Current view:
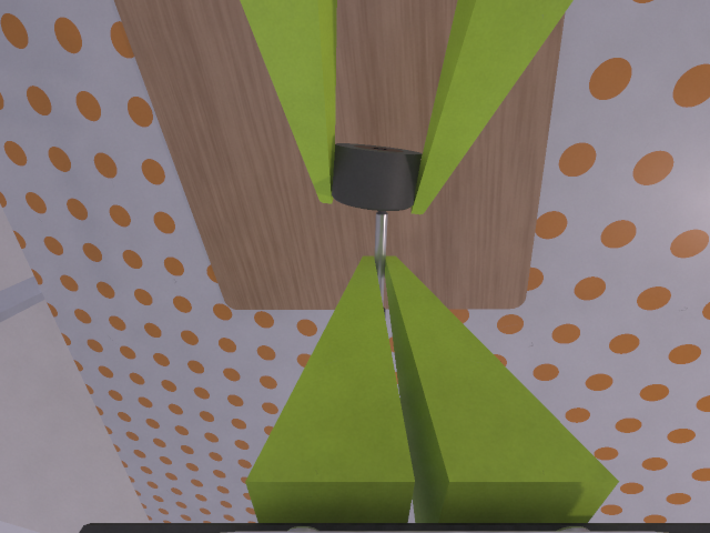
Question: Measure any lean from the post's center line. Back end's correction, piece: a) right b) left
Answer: b
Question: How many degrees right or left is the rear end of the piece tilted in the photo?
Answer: 5° right.
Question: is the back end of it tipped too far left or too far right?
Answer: right
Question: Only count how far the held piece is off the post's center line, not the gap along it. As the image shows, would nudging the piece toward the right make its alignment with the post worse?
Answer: No
